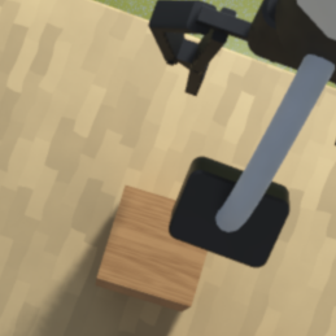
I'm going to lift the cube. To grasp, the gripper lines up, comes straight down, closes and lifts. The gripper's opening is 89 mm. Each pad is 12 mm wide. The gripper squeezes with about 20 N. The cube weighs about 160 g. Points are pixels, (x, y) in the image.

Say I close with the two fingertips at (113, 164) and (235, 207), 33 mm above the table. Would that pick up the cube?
No.
